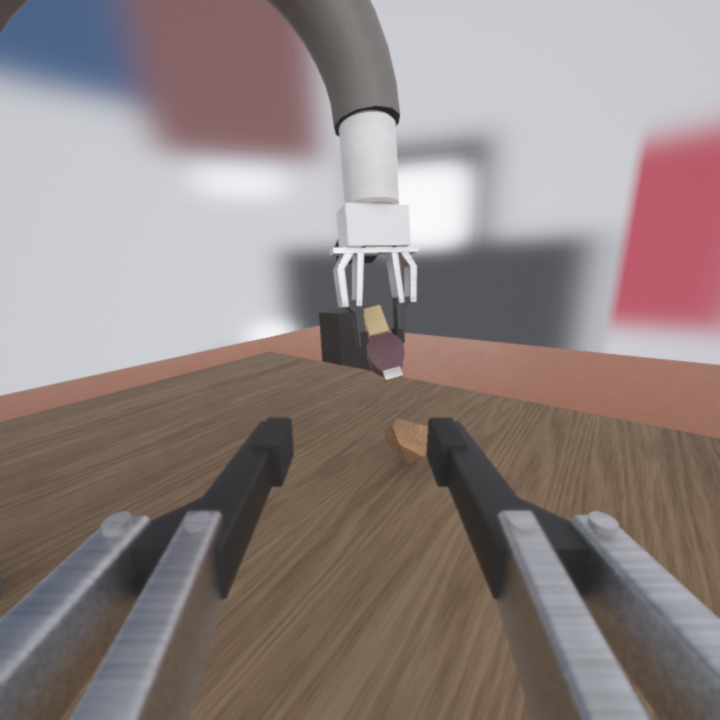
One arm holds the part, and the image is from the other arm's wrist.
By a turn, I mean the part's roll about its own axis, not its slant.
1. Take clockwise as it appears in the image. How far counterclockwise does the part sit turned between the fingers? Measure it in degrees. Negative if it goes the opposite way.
17
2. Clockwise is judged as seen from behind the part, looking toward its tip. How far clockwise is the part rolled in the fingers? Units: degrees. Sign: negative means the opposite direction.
17
